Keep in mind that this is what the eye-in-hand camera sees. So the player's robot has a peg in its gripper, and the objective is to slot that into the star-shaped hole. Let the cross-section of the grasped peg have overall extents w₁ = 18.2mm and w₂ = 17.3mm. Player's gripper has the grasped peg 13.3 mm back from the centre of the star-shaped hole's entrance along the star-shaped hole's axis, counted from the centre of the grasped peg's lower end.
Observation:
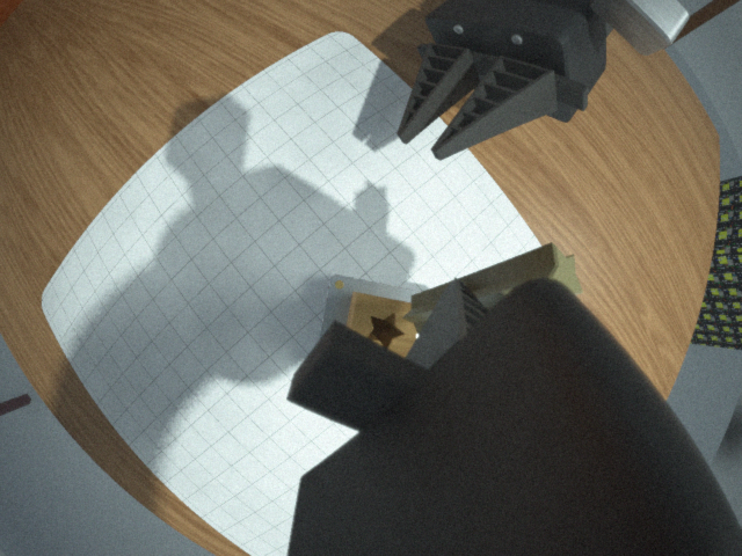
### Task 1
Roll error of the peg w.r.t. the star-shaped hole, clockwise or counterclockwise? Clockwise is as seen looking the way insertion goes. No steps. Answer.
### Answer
clockwise
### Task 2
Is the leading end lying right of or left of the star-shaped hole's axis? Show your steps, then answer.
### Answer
Leading end at (419, 315), star-shaped hole at (384, 330)
Gap along the axis ≈ 13.3 mm
Pushed straight in, it lands at (411, 312)
Its miss has a component of 26.9 px right
Scale that way ≈ 2.05 px/mm
Offset = 26.9 / 2.05 = 13.1 mm
So: right
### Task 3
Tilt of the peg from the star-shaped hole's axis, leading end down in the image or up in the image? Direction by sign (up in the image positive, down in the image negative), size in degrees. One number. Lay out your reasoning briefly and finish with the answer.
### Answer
Leading end at (419, 315)
50 mm back along its center line: (504, 293)
If it were straight, that would be at (468, 330)
The difference has a component of 34.8 px up in the image
At about 3.35 px/mm, that's 34.8 / 3.35 = 10.4 mm
Its rear end leans asin(10.4 / 50) = 12° that way, so its leading end points down in the image
So: -12
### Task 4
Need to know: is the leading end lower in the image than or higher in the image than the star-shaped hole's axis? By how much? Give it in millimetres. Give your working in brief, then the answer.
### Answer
Leading end at (419, 315), star-shaped hole at (384, 330)
Gap along the axis ≈ 13.3 mm
Pushed straight in, it lands at (411, 312)
Its miss has a component of 17.3 px up in the image
Scale that way ≈ 2.09 px/mm
Offset = 17.3 / 2.09 = 8.3 mm
So: higher, 8.3 mm
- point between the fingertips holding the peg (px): (472, 299)
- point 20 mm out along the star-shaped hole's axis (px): (393, 337)
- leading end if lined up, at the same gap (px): (390, 335)
